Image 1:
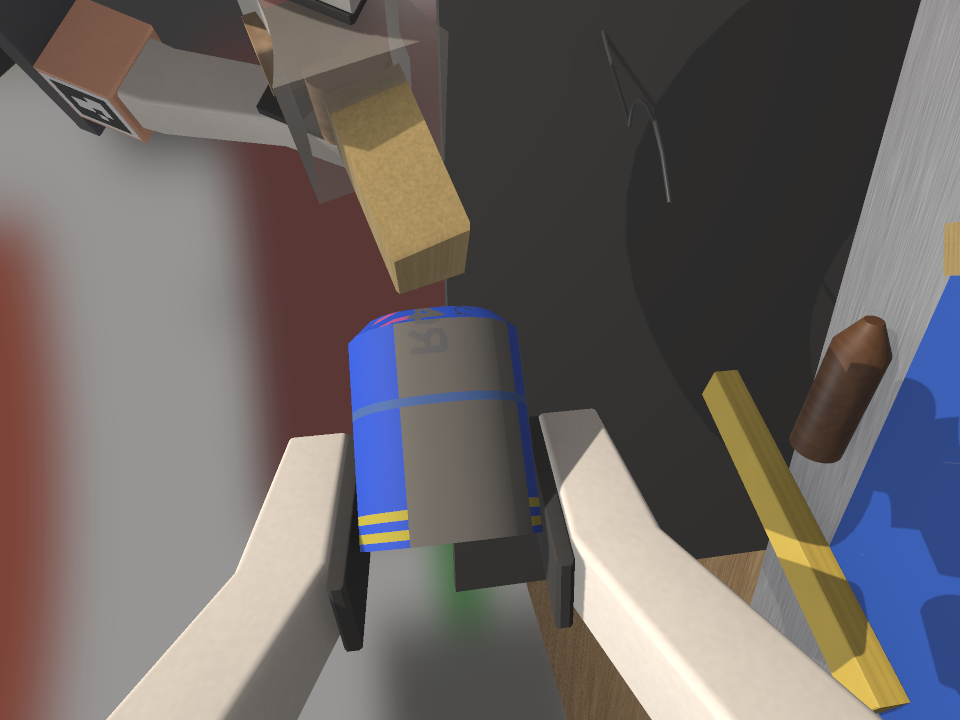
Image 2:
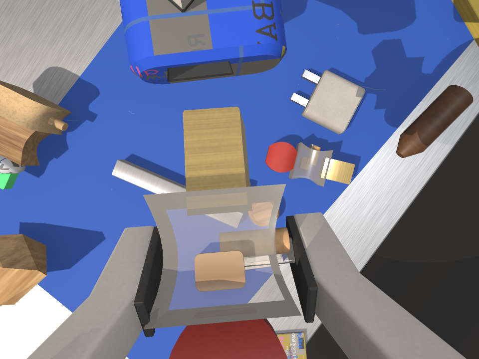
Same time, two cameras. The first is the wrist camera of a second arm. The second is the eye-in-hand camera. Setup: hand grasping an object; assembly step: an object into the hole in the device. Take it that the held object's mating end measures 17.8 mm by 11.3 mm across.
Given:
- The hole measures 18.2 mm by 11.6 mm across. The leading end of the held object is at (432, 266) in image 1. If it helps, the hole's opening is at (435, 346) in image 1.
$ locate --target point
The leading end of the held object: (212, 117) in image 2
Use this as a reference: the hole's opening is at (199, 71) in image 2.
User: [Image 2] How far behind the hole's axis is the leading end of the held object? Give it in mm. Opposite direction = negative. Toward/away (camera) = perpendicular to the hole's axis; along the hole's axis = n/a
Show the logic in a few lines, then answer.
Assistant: Image 2: tip at (212, 117), hole at (199, 71)
Image 1: tip at (432, 266), hole at (435, 346)
Let g be the gap along the axis, d the offset away from image 2's camera, and s the offset to the right in image 2
s ≈ 1.7 mm
In image 2 it looks 12.1 mm out along the axis: 0.96 g + 0.28 d = 12.1
In image 1 it looks 0.6 mm across the axis (right is positive): 1.0 d + 0.02 s = 0.6
Solving: g = 12.4 mm, d = 0.6 mm
So: 0.6
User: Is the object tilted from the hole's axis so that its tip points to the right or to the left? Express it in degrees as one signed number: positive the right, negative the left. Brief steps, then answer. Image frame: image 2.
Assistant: Tip at (212, 117)
50 mm back along its center line: (225, 312)
If it were straight, that would be at (237, 293)
The difference has a component of 13.7 px to the left
At about 3.86 px/mm, that's 13.7 / 3.86 = 3.5 mm
Its rear end leans asin(3.5 / 50) = 4° that way, so its tip points to the right
So: 4
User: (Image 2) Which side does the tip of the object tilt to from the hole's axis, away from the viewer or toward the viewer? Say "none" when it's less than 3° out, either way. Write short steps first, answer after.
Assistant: If it were straight, the object would be seen about 82° from end-on
It's seen about 65° from end-on
Its rear end leans 82 - 65 = 17° toward the viewer, so its tip points away from the viewer
So: away
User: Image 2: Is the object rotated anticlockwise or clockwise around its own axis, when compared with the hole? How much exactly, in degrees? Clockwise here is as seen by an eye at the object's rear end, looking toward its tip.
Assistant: anticlockwise, 2°
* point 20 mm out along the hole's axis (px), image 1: (423, 212)
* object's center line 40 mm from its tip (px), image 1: (333, 34)
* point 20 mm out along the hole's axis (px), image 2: (210, 145)
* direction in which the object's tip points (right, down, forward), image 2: [-0.08, -0.97, 0.24]
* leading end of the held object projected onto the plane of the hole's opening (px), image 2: (206, 71)
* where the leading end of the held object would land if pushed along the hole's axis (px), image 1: (440, 349)
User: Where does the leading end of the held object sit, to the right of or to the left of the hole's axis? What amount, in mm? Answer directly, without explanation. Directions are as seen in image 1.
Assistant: right, 0.6 mm
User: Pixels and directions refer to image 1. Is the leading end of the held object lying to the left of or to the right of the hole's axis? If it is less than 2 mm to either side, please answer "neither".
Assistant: neither
